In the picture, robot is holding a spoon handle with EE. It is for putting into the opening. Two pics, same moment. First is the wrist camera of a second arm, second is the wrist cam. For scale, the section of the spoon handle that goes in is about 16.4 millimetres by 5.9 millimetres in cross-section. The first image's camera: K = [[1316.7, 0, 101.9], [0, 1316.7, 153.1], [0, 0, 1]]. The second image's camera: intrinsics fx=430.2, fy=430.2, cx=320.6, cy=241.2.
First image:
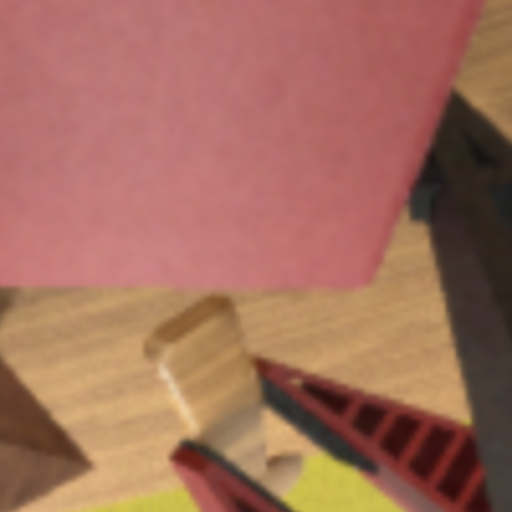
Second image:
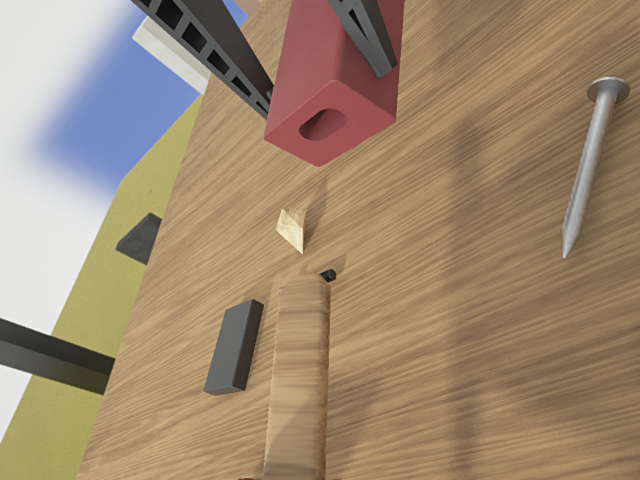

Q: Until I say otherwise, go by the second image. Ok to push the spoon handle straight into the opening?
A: No. Swing the spoon handle's tail end 4 degrees left and 7 degrees farther from the camera, pivoting on its leading end. Twist it 32 degrees counterclockwise, as seen from its tail end. Move the spoon handle 2 mm left. Then guide it straight in.
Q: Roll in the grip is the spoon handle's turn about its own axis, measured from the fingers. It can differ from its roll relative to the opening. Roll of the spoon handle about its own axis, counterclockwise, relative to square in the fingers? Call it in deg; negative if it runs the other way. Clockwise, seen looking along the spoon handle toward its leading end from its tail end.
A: 23
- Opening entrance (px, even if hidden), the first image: (189, 195)
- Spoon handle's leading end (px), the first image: (185, 322)
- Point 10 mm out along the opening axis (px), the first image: (189, 227)
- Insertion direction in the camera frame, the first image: [-0.05, -0.42, -0.90]
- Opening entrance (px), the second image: (322, 125)
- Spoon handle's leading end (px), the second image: (305, 276)
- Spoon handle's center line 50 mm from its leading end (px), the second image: (294, 457)
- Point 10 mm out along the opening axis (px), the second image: (318, 149)
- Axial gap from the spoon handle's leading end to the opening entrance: 55 mm
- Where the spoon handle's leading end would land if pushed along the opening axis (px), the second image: (327, 128)
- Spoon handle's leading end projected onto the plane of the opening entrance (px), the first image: (188, 178)
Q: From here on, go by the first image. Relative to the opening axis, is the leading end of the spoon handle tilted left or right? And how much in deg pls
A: Left, 8 degrees
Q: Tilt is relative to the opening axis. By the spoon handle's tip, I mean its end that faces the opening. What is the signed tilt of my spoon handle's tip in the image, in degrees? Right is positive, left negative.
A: -8°
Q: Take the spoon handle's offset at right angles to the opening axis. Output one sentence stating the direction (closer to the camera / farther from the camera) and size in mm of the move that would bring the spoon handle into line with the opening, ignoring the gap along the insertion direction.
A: Move it 2 mm closer to the camera.
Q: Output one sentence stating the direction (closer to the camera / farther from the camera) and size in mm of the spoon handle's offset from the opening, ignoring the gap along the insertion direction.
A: The spoon handle is 2 mm farther from the camera.
